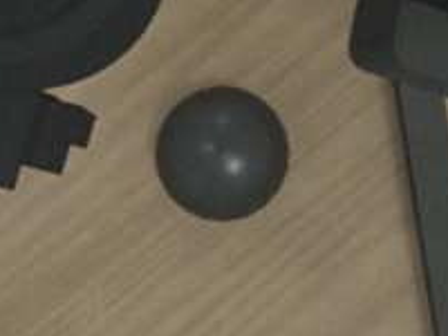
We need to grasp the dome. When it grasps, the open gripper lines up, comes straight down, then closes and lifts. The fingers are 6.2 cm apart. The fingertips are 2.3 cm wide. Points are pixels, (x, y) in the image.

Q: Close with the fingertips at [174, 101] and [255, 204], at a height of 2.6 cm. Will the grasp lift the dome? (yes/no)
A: no
